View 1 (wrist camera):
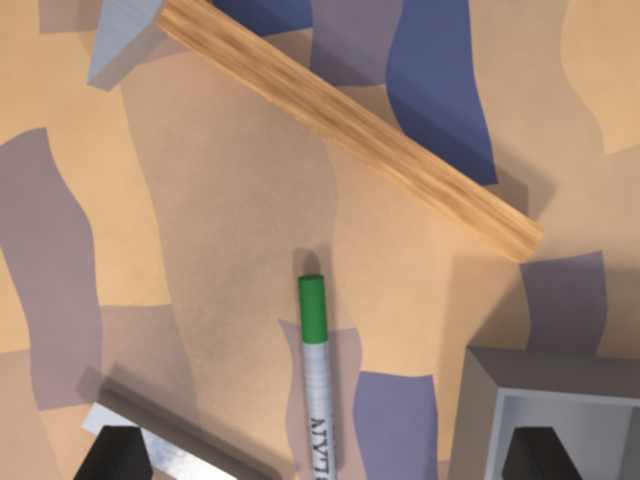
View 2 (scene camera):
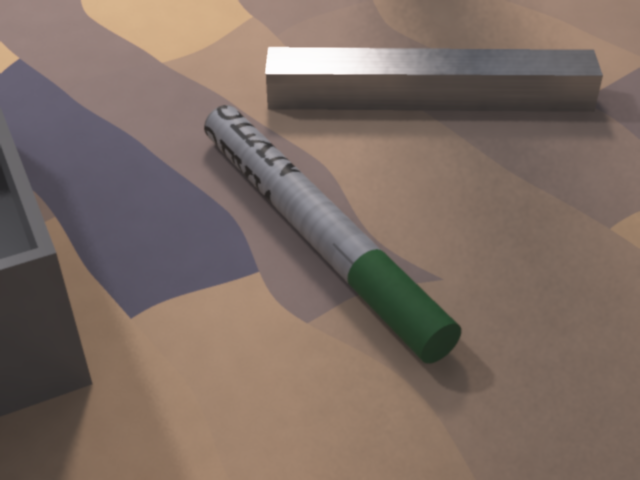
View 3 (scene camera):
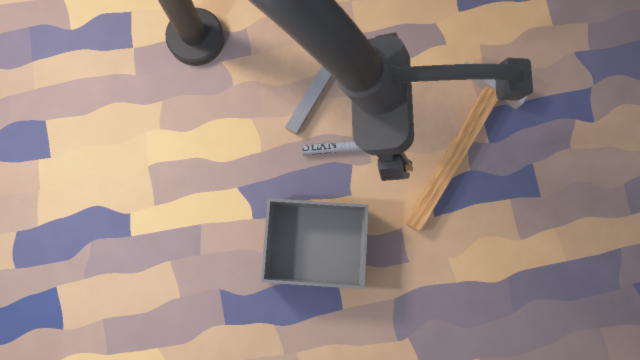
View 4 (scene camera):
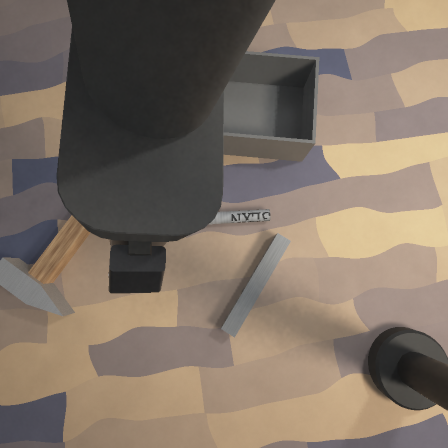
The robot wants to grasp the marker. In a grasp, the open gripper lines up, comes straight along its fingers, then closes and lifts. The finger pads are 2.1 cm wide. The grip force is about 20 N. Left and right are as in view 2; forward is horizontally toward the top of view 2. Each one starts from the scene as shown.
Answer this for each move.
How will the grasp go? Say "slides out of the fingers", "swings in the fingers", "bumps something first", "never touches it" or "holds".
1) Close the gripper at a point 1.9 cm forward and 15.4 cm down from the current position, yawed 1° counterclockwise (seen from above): holds
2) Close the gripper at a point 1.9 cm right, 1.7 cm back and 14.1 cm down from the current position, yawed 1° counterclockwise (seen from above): never touches it
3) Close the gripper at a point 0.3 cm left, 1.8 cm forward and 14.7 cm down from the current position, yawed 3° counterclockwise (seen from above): slides out of the fingers
